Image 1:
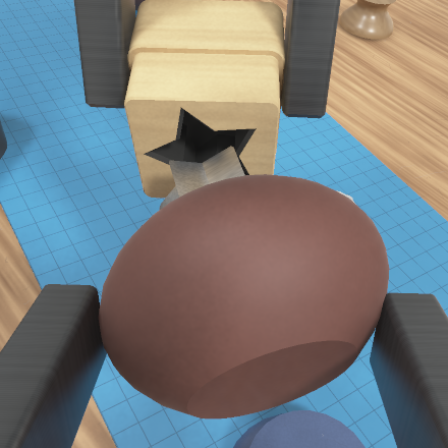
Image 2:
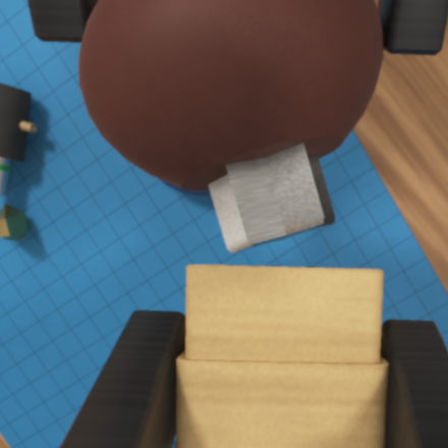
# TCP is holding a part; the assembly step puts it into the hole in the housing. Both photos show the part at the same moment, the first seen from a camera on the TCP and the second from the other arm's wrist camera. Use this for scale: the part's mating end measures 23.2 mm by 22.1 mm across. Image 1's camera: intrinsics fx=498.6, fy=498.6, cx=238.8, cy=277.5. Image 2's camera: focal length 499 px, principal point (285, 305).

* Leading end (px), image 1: (204, 182)
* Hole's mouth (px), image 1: (205, 155)
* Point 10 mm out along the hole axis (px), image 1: (202, 187)
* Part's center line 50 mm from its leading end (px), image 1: (272, 380)
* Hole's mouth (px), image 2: (283, 266)
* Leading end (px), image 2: (284, 237)
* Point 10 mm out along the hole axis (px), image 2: (285, 214)
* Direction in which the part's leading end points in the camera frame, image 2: [0.28, 0.96, 0.09]
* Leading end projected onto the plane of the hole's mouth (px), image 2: (283, 266)
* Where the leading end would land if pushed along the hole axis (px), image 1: (205, 164)
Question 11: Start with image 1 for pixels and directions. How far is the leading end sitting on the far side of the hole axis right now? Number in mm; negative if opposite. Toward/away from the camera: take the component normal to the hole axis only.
+2.8
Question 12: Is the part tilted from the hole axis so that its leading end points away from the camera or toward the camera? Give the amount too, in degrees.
Away, 2°
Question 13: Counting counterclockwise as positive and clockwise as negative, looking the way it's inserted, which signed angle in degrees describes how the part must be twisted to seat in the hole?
-21°
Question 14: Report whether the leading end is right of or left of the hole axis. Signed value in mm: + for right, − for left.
+0.4
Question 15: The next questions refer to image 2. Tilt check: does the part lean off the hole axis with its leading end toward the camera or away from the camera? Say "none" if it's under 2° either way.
none
